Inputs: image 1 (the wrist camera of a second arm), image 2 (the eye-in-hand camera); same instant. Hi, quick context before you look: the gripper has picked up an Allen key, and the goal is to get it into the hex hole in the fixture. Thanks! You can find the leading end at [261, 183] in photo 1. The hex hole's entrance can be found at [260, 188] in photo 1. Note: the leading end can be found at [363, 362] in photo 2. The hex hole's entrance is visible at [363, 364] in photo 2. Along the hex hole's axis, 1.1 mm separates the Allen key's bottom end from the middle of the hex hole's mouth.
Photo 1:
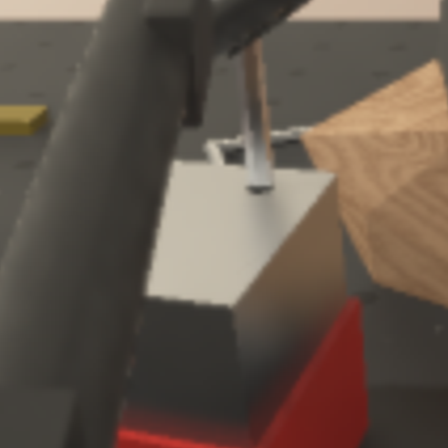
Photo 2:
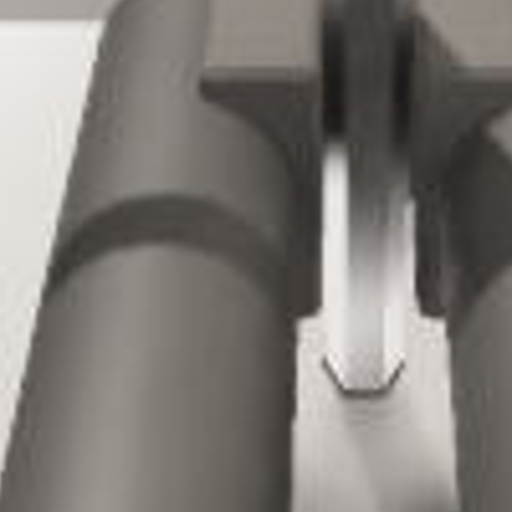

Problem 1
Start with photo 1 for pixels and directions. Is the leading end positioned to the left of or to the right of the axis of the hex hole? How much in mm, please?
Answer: 0.3 mm right

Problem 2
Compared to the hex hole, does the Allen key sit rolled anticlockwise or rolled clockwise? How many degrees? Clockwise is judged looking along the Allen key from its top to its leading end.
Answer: 0.0 degrees

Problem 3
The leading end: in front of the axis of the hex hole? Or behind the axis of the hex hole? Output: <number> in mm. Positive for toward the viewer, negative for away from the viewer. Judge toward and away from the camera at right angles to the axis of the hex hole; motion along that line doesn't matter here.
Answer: 0.2

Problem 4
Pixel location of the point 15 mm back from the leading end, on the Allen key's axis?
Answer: [253, 109]

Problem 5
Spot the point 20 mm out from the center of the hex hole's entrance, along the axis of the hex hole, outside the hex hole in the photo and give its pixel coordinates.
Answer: [249, 88]

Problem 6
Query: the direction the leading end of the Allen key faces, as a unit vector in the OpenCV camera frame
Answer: [0.08, 0.96, 0.28]

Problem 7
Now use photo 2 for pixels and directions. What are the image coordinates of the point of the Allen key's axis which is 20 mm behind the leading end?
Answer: [365, 225]

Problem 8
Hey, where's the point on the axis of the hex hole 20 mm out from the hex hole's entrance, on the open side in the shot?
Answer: [365, 228]

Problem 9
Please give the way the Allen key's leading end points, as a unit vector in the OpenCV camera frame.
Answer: [0.00, 0.51, 0.86]

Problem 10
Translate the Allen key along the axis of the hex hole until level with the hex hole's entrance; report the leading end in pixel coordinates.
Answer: [363, 368]

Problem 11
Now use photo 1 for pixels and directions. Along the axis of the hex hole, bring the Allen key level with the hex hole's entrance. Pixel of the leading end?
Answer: [262, 188]

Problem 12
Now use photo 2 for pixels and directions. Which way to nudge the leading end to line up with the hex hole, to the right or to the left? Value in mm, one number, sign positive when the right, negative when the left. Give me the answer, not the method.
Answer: 0.0
